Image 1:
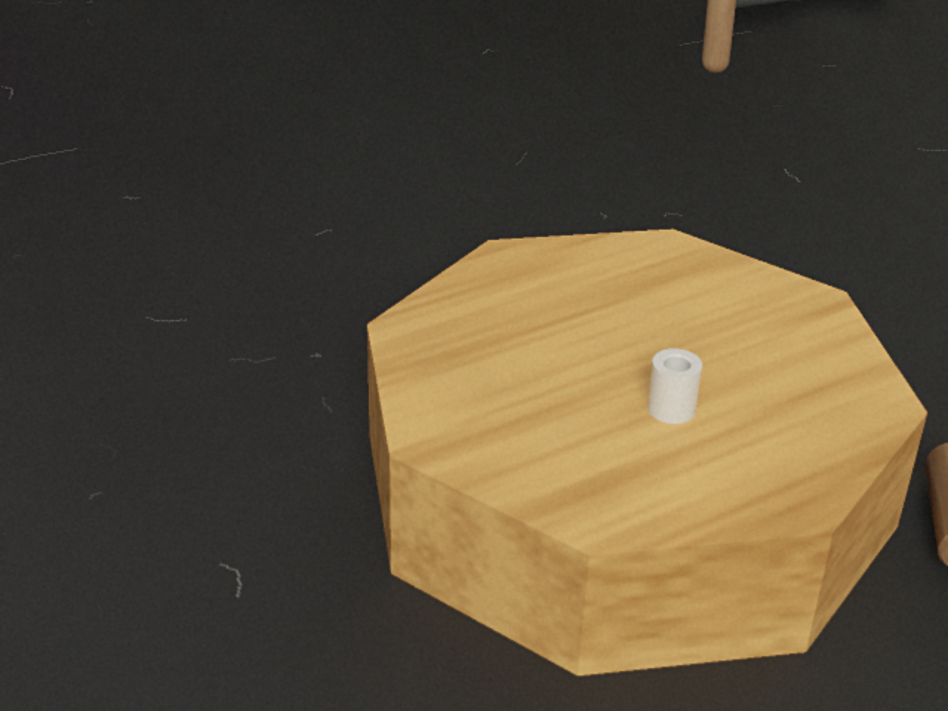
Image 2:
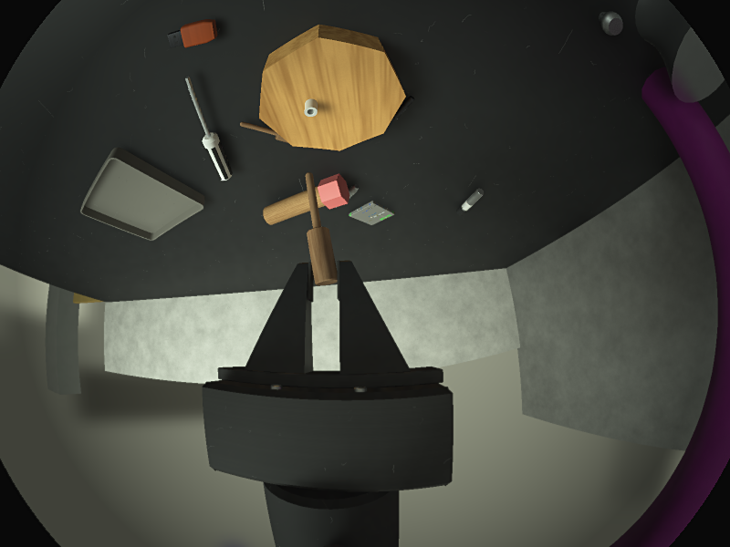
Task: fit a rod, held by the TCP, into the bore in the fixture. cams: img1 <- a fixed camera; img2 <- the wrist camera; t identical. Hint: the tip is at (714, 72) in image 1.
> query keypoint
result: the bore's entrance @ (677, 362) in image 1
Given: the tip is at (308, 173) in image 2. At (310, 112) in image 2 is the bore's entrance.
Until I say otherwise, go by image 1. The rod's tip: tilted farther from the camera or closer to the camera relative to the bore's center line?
Closer
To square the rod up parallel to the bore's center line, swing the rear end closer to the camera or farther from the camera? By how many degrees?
Closer, 7 degrees
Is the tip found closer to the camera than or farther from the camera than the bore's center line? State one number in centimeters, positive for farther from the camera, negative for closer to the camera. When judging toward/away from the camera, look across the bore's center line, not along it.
-0.08
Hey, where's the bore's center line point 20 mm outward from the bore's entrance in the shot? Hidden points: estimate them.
(689, 272)
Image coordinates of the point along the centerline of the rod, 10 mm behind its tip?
(720, 11)
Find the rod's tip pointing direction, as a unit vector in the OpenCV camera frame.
[-0.02, 0.88, 0.48]
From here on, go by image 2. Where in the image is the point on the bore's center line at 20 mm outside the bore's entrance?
(310, 129)
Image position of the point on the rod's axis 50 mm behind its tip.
(321, 253)
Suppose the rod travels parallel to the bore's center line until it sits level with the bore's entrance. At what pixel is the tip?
(310, 111)
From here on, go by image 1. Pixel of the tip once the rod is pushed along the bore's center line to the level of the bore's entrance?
(676, 365)
